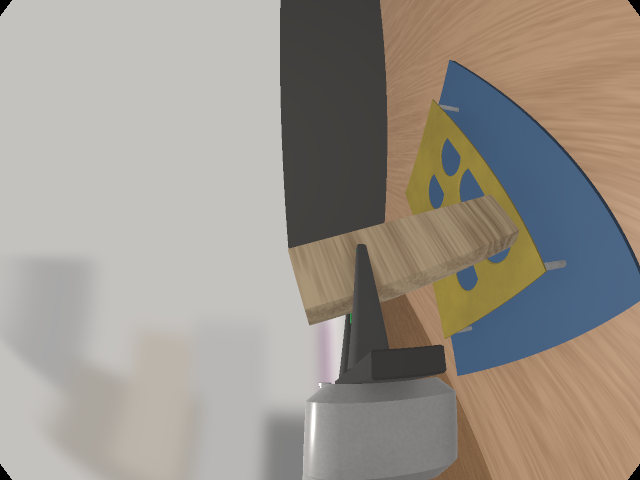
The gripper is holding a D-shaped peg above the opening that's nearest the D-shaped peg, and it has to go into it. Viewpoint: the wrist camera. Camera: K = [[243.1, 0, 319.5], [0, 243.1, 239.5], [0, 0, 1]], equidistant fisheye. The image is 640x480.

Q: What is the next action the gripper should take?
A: Tilt the D-shaped peg's tail end 13.1 deg toward the top of the picture and 8.3 deg away from the viewer, pivoting on its leading end. Move the D-shaped peg 11 mm toward the bottom of the picture and 13 mm away from the viewer. Then slide it straight in.
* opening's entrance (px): x=493, y=236
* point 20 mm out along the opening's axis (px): x=473, y=237
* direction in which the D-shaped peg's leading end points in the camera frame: [0.96, -0.26, 0.14]
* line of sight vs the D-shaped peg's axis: 40.8 deg
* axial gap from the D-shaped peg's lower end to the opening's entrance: 7 mm
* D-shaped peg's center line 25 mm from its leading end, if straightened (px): x=471, y=221
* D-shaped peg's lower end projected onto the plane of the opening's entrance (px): x=504, y=221
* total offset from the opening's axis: 17 mm
